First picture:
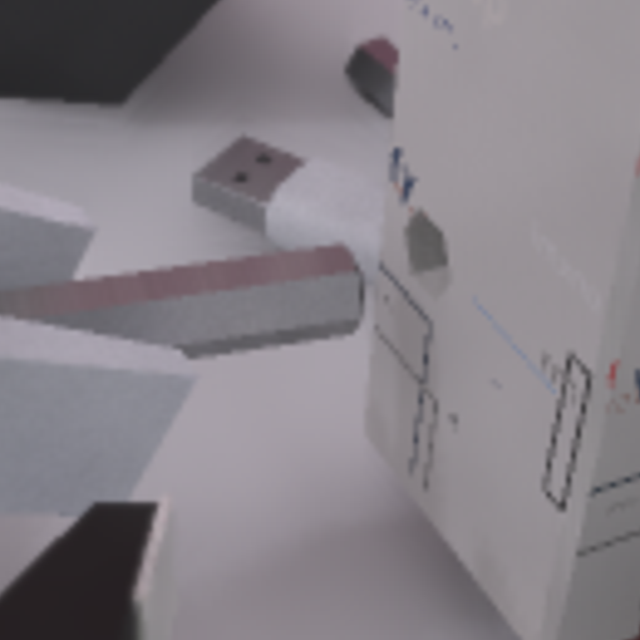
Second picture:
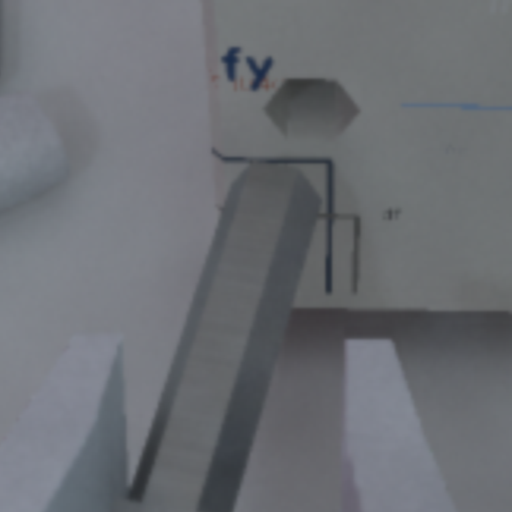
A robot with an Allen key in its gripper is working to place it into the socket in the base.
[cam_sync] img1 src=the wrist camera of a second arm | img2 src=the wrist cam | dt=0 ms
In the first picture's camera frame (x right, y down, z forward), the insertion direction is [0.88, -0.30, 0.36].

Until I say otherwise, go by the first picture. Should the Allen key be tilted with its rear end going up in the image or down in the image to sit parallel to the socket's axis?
Down
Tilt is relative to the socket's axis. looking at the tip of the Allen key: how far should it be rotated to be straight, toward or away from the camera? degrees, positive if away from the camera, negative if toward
+8.4°
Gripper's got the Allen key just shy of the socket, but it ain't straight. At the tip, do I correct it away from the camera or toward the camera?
Away
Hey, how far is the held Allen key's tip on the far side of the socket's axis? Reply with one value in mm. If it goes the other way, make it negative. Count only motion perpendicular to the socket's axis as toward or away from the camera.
5
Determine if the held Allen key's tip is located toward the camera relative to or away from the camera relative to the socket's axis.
Away
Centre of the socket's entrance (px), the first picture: (427, 255)
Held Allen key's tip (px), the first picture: (353, 288)
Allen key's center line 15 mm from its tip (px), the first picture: (202, 310)
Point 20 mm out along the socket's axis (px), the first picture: (237, 308)
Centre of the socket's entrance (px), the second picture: (311, 110)
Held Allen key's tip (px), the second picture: (277, 188)
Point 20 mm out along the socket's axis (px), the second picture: (305, 274)
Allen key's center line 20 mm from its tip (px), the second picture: (226, 354)
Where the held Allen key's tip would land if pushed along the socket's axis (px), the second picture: (280, 141)
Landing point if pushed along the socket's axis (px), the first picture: (408, 273)
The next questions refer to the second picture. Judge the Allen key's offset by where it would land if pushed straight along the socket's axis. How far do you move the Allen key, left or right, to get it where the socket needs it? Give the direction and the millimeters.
3 mm right
